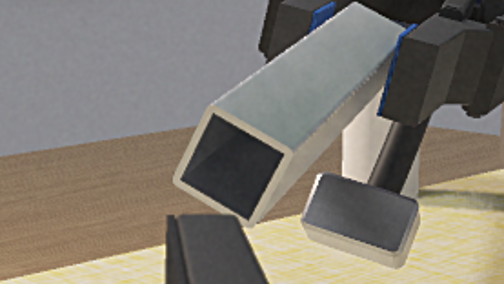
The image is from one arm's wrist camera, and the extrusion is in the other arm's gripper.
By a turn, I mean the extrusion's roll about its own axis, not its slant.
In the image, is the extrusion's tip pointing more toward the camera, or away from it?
Toward
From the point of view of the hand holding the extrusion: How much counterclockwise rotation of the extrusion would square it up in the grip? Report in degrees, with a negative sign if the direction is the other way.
-14
